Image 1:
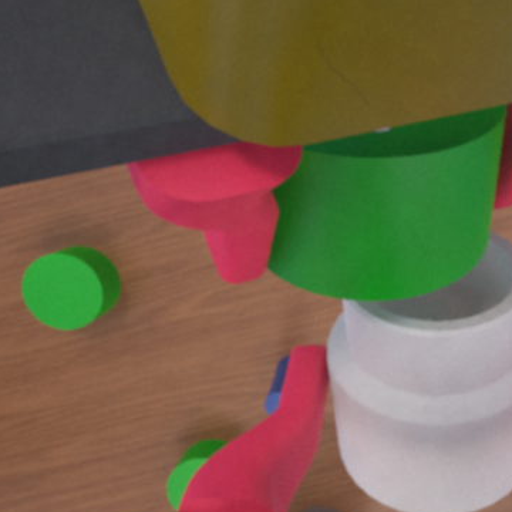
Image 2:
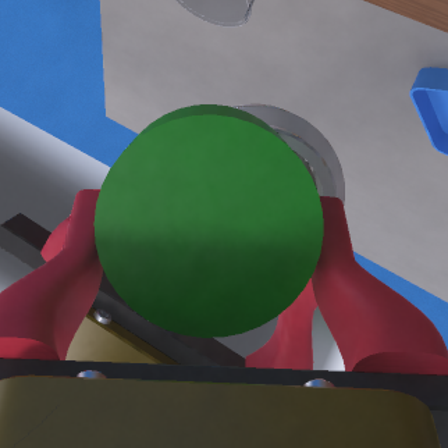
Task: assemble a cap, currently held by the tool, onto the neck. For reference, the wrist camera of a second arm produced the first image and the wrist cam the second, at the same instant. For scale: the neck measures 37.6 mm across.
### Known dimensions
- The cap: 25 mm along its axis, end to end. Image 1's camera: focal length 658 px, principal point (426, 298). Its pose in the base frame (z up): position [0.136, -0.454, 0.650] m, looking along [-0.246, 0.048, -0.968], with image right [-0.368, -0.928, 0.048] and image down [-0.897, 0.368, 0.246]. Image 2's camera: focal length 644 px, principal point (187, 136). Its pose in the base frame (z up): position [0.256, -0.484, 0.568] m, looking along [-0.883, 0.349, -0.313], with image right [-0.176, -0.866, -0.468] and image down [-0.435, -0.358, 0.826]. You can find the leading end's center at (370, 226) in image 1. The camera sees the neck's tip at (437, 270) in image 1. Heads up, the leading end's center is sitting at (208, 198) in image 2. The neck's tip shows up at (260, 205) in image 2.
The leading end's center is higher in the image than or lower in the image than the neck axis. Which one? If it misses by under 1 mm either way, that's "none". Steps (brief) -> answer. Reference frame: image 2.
Leading end at (208, 198), neck at (260, 205)
Gap along the axis ≈ 12.2 mm
Pushed straight on, it lands at (210, 190)
Its miss has a component of 14.4 px up in the image
Scale that way ≈ 4.11 px/mm
Offset = 14.4 / 4.11 = 3.5 mm
=> higher
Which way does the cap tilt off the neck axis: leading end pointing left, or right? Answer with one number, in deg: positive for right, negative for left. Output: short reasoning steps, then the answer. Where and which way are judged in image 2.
Leading end at (208, 198)
20 mm back along its center line: (208, 222)
If it were straight, that would be at (204, 216)
The difference has a component of 3.9 px right
At about 5.21 px/mm, that's 3.9 / 5.21 = 0.7 mm
Its back end leans asin(0.7 / 20) = 2° that way, so its leading end points left
=> -2
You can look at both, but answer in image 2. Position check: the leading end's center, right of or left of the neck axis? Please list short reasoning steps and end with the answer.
Leading end at (208, 198), neck at (260, 205)
Gap along the axis ≈ 12.2 mm
Pushed straight on, it lands at (210, 190)
Its miss has a component of 49.8 px left
Scale that way ≈ 4.16 px/mm
Offset = 49.8 / 4.16 = 12.0 mm
=> left
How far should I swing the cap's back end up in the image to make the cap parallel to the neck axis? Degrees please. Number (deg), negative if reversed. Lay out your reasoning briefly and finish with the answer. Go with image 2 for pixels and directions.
Leading end at (208, 198)
20 mm back along its center line: (208, 222)
If it were straight, that would be at (204, 216)
The difference has a component of 5.6 px down in the image
At about 5.15 px/mm, that's 5.6 / 5.15 = 1.1 mm
Its back end leans asin(1.1 / 20) = 3° that way, so its leading end points up in the image
=> 3
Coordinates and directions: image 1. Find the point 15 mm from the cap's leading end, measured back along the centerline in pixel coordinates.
(370, 150)
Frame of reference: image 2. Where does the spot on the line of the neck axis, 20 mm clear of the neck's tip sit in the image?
(264, 222)
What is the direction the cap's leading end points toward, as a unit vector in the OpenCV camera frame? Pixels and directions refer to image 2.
[0.03, -0.13, 0.99]
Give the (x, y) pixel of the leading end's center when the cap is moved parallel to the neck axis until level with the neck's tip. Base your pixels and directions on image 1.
(374, 281)
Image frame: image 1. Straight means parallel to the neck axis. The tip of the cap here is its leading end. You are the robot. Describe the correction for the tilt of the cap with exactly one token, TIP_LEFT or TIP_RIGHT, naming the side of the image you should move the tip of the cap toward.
TIP_RIGHT
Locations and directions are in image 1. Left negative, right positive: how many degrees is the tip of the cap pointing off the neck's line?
-3°
